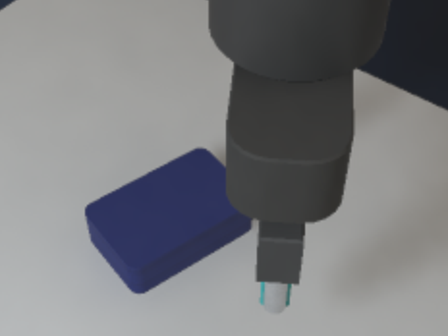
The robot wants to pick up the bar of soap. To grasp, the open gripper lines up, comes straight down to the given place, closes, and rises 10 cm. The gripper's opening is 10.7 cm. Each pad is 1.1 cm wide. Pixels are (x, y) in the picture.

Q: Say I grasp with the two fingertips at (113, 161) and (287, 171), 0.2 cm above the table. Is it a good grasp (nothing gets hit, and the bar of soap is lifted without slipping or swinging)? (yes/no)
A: no
